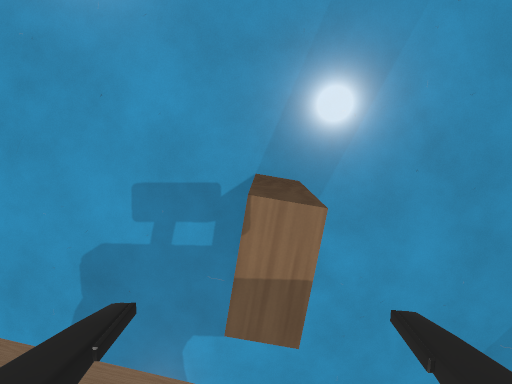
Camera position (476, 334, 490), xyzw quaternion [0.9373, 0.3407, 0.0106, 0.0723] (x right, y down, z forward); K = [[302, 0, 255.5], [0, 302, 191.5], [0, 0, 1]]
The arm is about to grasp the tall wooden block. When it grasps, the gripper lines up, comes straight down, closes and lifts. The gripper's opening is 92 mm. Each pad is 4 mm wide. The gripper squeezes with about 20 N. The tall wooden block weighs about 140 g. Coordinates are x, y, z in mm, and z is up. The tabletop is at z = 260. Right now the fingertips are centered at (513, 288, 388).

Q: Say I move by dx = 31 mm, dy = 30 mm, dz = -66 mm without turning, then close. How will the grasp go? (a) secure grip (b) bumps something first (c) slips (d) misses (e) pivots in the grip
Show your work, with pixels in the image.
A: Open fingertips: (258, 243) and (419, 247)
Their height above the table: 62 mm
Way in: a finger hits the tall wooden block at (252, 280).
Answer: b

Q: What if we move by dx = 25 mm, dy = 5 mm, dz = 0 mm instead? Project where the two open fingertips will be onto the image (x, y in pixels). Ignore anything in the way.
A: (198, 339) and (450, 347)

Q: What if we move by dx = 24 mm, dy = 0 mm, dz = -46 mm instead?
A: (210, 289) and (387, 294)

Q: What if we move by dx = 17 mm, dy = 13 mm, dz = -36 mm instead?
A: (212, 271) and (404, 275)
